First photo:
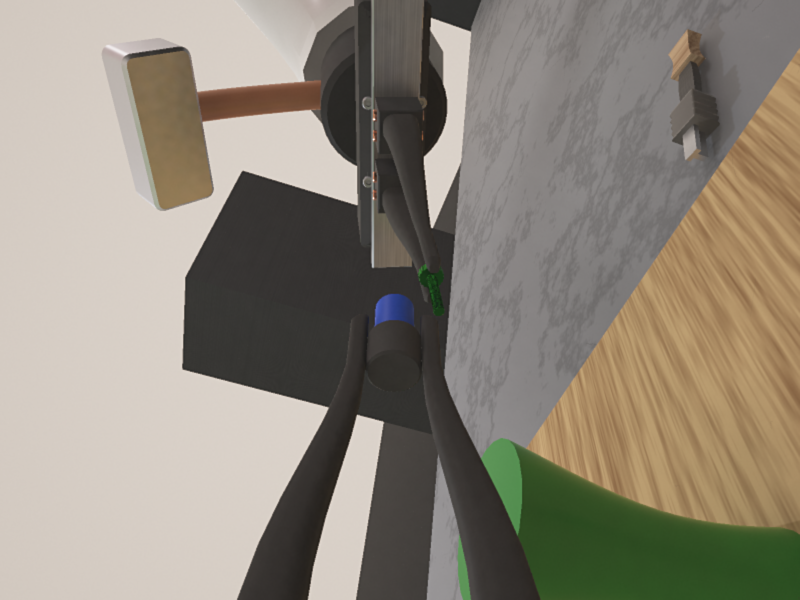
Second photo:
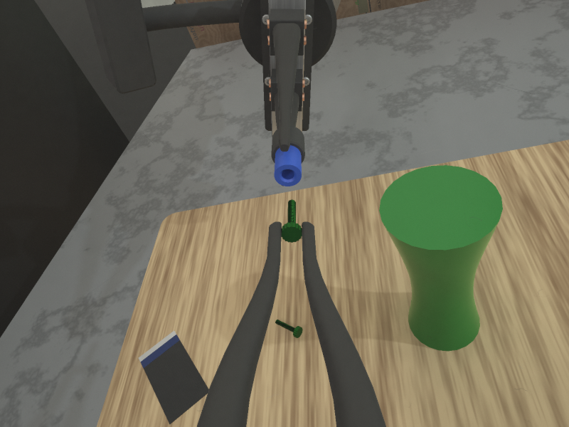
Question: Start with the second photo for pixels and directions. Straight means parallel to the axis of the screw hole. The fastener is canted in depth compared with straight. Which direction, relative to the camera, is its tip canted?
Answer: Away from the camera
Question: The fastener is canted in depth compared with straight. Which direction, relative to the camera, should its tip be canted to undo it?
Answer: Toward the camera
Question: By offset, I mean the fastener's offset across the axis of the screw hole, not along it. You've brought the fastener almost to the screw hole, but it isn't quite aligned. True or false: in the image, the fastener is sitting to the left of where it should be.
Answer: False
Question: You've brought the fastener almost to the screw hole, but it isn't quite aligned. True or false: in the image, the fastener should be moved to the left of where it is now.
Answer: True
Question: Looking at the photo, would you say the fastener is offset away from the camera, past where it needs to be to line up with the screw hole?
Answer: Yes
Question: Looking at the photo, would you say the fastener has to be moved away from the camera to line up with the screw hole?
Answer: No
